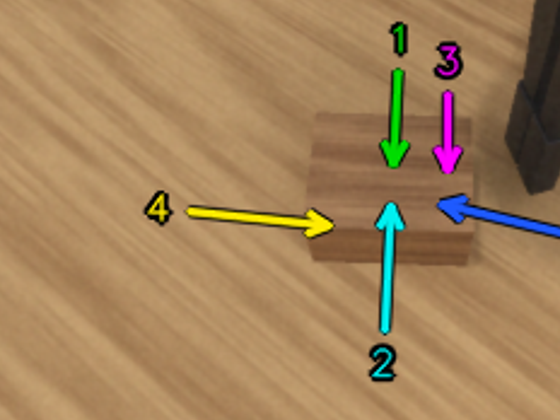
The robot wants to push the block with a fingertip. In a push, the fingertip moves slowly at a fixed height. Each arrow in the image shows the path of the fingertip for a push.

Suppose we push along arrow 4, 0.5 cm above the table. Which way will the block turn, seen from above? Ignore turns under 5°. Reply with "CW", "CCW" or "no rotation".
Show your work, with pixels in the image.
The push goes from (190, 211) to (328, 225).
In the image, it goes mostly right.
The center of mass is at (391, 189). Projected to the push's height, it's at (391, 199).
The push's line passes below the center of mass.
Pushing right, below the center of mass, turns it counterclockwise.
Answer: CCW
